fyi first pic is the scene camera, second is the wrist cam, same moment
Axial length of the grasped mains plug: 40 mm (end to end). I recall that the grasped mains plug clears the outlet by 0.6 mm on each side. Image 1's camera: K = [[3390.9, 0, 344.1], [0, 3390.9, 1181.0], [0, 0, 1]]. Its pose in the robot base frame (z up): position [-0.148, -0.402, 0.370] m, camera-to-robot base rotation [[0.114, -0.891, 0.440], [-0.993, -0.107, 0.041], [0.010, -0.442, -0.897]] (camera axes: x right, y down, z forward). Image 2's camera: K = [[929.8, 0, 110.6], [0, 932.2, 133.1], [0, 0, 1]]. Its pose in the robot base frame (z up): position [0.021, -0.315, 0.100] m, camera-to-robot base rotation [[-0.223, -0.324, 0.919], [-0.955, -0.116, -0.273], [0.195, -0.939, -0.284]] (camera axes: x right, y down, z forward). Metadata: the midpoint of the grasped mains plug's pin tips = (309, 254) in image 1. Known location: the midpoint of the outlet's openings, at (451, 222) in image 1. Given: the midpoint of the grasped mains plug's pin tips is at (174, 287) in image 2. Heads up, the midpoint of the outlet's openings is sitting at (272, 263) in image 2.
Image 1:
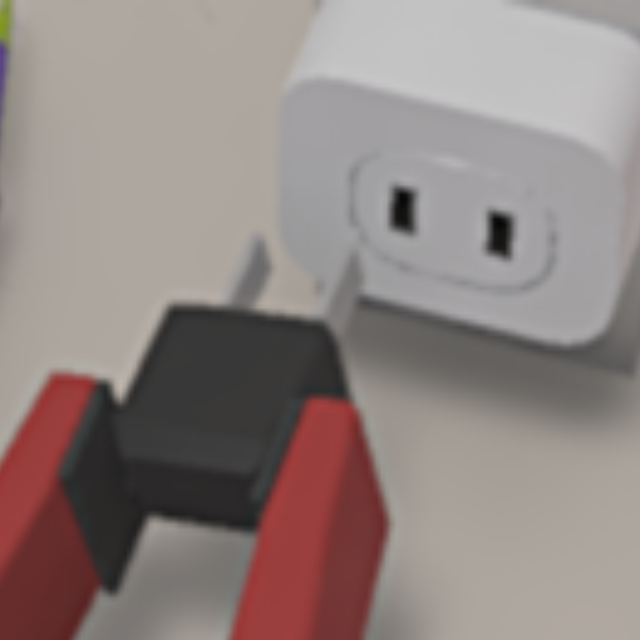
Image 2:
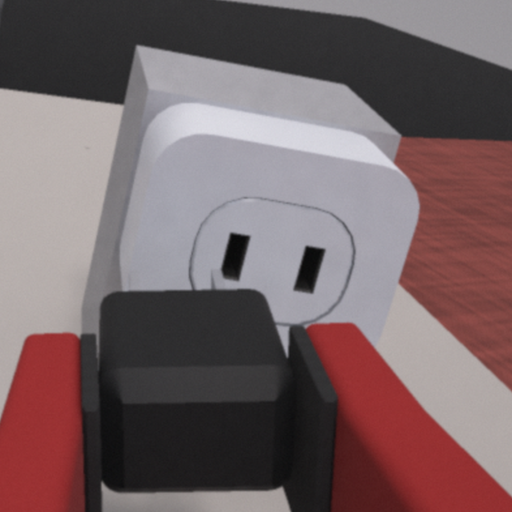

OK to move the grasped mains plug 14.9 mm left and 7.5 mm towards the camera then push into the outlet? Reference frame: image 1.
Not yet. That move goes the wrong way. Twist the grasped mains plug 12° clockwise, as seen from its back end. Move the grasped mains plug 14.9 mm right and 7.5 mm towards the camera. Then slide it straight in.
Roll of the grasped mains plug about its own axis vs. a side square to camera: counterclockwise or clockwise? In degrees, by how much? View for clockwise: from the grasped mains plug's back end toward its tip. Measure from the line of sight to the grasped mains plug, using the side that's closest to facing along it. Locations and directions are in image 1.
29° counterclockwise
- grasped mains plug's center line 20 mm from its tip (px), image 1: (254, 372)
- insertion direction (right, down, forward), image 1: [0.31, -0.85, 0.42]
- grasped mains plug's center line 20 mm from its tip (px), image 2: (184, 353)
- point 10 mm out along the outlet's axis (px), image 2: (284, 291)
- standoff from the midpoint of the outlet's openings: 7.4 mm
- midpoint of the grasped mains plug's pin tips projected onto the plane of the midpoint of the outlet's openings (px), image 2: (170, 266)
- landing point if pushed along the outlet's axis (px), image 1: (327, 211)
